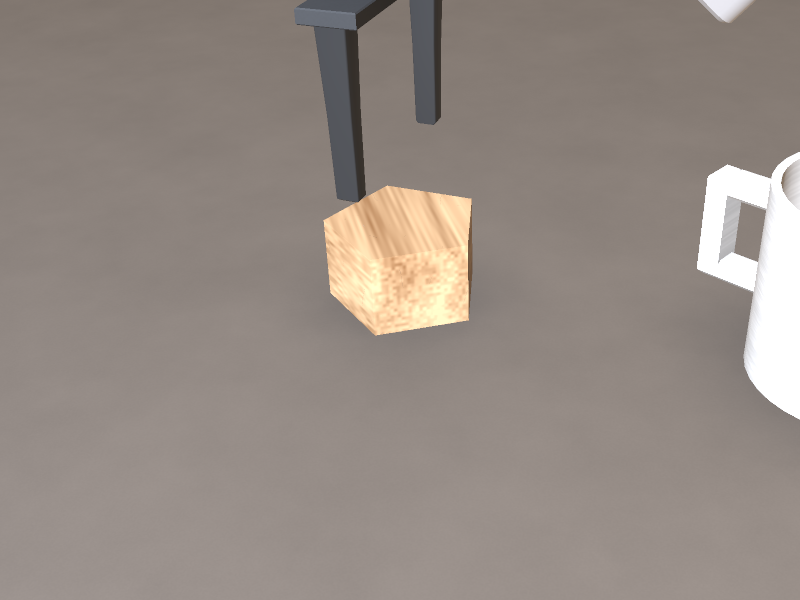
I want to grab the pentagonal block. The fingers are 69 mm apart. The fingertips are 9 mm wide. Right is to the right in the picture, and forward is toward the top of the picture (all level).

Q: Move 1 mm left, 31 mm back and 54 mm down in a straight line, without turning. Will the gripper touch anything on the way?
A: Yes.
